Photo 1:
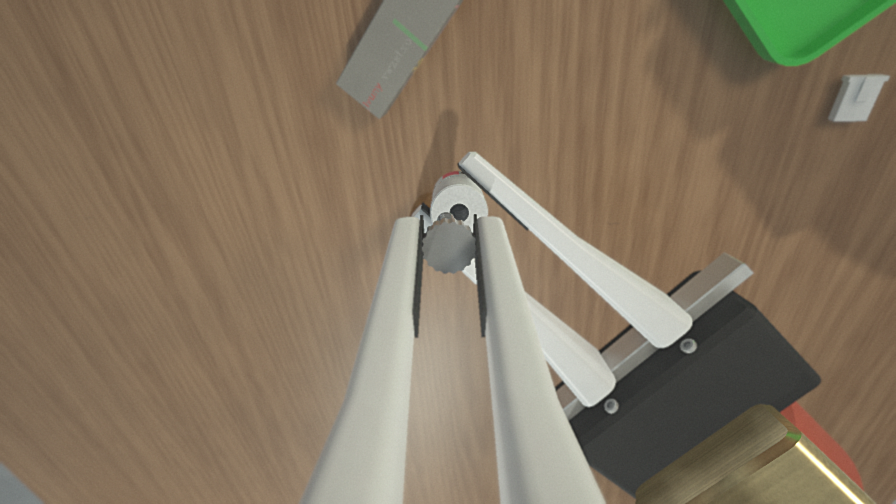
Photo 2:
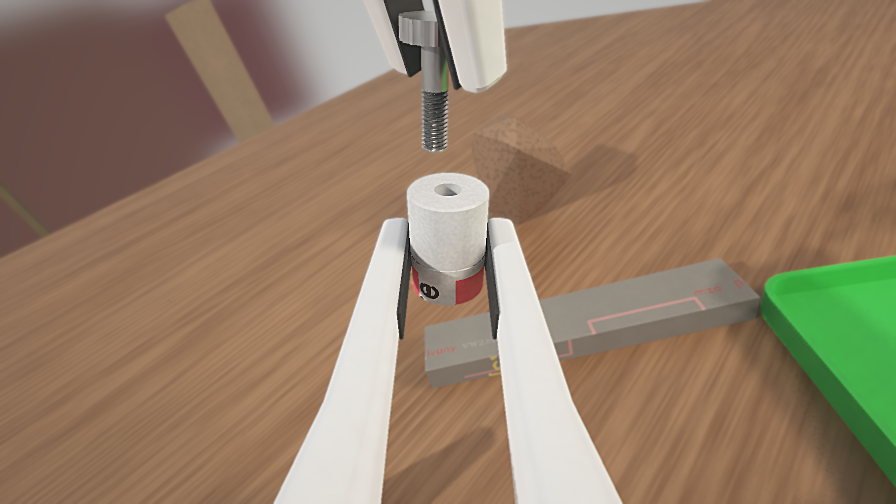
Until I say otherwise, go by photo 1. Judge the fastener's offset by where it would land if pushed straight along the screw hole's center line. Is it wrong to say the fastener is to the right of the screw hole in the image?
Yes
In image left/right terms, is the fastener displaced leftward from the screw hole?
Yes
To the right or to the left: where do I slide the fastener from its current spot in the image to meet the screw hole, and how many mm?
To the right, 3.8 mm
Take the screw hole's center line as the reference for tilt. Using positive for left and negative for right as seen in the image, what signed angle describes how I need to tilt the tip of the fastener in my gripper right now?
-2°
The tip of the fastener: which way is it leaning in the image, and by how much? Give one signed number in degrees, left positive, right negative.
2°
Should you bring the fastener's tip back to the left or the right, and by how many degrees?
The right, 2°
